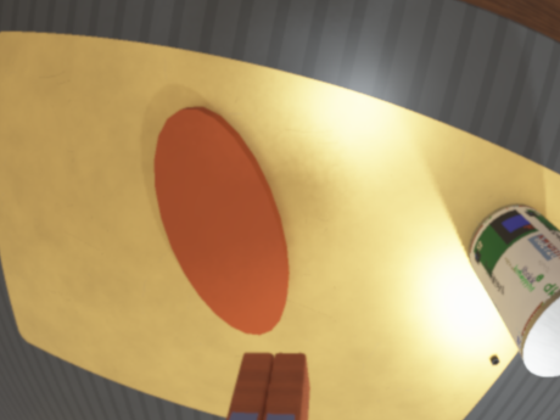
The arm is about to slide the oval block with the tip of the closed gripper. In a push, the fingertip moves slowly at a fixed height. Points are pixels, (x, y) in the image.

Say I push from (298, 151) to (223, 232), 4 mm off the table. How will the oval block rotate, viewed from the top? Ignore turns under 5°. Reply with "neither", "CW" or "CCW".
neither
